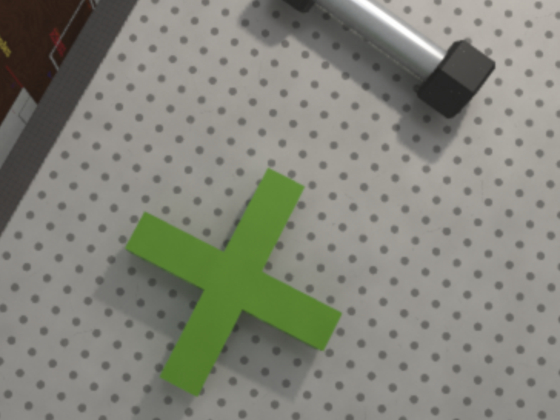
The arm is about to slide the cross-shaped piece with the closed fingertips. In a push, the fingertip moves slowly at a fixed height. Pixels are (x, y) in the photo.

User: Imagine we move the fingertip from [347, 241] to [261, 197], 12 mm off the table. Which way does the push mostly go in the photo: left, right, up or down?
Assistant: left

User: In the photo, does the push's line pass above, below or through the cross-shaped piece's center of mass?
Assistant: Above it

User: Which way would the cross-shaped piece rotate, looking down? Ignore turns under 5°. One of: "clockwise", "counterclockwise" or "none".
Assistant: counterclockwise
